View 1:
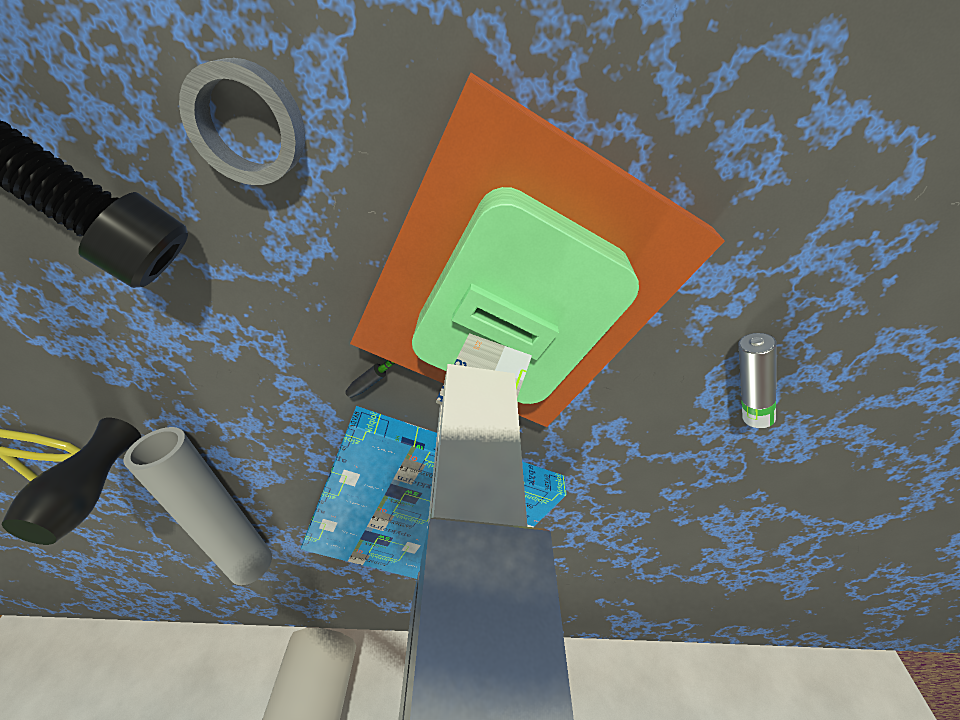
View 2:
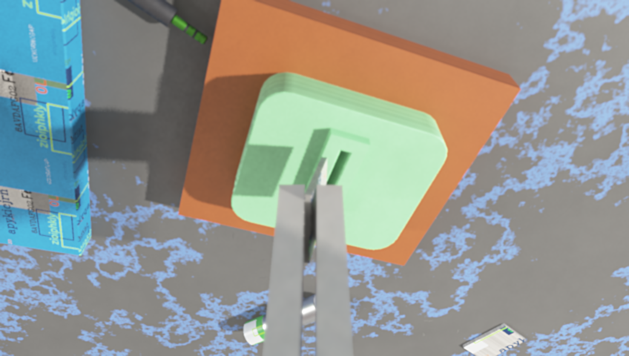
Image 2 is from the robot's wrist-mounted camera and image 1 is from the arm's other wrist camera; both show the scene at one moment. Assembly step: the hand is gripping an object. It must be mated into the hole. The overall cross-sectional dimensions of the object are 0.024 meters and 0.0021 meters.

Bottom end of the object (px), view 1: (500, 345)
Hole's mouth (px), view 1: (505, 326)
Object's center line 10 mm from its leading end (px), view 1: (491, 365)
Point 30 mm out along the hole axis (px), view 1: (505, 380)
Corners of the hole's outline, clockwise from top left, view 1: (477, 308), (537, 337), (532, 344), (472, 315)
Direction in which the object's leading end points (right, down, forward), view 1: [0.31, -0.70, 0.64]
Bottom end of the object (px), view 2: (323, 187)
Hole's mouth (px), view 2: (333, 178)
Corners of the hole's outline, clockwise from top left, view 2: (340, 150), (350, 153), (326, 203), (318, 201)
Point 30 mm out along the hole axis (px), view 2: (337, 234)
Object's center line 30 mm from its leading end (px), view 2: (308, 227)
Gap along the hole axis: 6.7 mm
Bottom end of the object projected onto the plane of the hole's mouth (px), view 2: (322, 176)
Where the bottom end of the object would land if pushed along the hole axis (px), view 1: (500, 335)
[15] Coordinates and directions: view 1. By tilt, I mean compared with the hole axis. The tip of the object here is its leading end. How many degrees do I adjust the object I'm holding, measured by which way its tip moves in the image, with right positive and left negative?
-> -15.8°
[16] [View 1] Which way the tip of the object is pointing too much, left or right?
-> It points too much to the right.
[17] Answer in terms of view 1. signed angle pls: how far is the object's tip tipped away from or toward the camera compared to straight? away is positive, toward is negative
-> -7.9°
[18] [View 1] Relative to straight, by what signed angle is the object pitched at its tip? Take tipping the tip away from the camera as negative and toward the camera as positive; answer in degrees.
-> +7.9°
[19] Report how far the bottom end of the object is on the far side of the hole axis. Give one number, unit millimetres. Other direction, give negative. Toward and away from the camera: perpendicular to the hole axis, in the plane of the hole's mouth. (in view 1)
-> 3.8
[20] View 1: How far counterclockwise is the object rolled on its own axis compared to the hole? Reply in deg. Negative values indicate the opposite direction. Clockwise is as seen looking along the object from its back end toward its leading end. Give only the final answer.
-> 17.7
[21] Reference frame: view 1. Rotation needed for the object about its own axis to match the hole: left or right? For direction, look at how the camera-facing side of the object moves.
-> Right
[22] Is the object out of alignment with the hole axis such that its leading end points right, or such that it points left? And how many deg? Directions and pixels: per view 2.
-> Right, 9.6°
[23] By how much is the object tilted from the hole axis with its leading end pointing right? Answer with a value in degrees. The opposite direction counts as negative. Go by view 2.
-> 9.6
